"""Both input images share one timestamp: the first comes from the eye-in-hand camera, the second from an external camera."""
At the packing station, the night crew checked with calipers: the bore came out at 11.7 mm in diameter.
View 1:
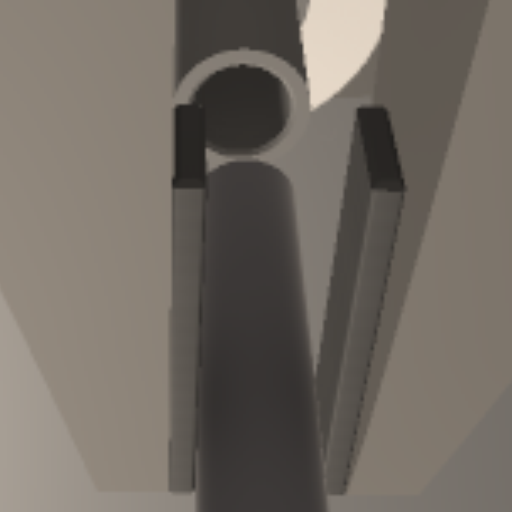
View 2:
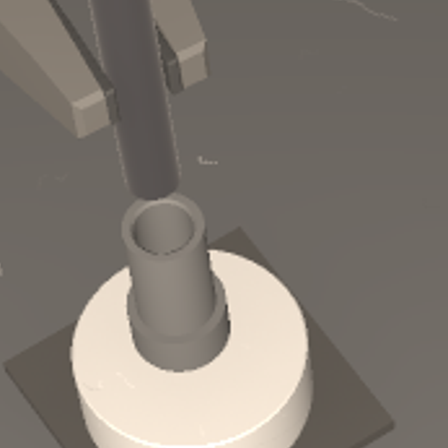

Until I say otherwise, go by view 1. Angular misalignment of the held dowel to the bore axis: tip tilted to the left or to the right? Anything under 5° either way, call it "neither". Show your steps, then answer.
Tip at [244, 201]
30 mm back along its center line: [256, 410]
If it were straight, that would be at [257, 411]
The difference has a component of 1.2 px to the left
At about 11.41 px/mm, that's 1.2 / 11.41 = 0.1 mm
Its rear end leans asin(0.1 / 30) = 0° that way
Answer: neither
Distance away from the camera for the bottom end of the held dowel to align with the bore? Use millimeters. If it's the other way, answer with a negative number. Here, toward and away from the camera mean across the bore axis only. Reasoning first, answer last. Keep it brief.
View 1: tip at [244, 201], bore at [241, 111]
View 2: tip at [152, 177], bore at [162, 226]
Let g be the gap along the axis, d the offset away from view 1's camera, and s the offset to the right in view 1
s ≈ -0.3 mm
In view 1 it looks 9.3 mm out along the axis: 0.54 g + 0.84 d = 9.3
In view 2 it looks 9.5 mm out along the axis: 0.57 g - 0.74 d + 0.36 s = 9.5
Solving: g = 17.0 mm, d = 0.1 mm
Answer: -0.1
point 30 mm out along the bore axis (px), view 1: [252, 281]
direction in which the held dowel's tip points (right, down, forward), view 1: [0.02, -0.72, 0.69]
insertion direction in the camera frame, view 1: [0.02, -0.72, 0.69]
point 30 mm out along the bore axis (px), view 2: [146, 135]
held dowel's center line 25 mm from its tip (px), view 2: [138, 98]
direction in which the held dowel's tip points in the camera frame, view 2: [0.01, 0.47, 0.88]
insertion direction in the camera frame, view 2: [0.01, 0.48, 0.88]
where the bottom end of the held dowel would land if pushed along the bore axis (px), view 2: [161, 227]
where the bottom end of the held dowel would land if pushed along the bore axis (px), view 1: [239, 112]
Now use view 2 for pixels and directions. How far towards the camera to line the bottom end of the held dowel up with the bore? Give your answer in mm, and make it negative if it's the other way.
-0.2
